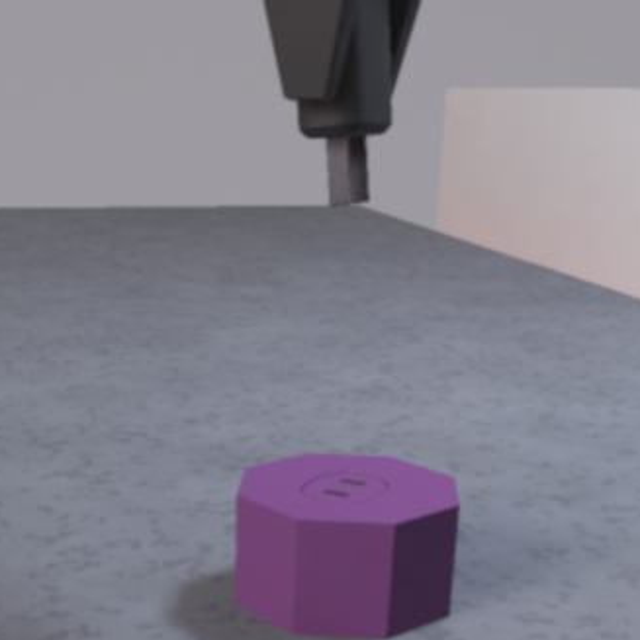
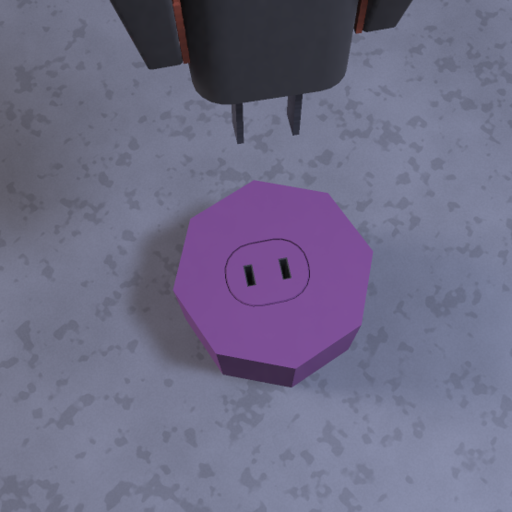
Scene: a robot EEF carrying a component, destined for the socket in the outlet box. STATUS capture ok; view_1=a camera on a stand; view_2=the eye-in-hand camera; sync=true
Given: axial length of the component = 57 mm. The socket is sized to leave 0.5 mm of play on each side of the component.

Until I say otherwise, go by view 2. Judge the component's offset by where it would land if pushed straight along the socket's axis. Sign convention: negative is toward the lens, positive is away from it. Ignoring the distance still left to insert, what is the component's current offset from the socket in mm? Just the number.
3.1

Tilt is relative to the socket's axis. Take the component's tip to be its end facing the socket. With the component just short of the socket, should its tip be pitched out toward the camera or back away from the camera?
Back away from the camera

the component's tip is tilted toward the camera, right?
yes

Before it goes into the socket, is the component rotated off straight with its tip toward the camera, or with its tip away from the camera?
It's rotated with its tip toward the camera.
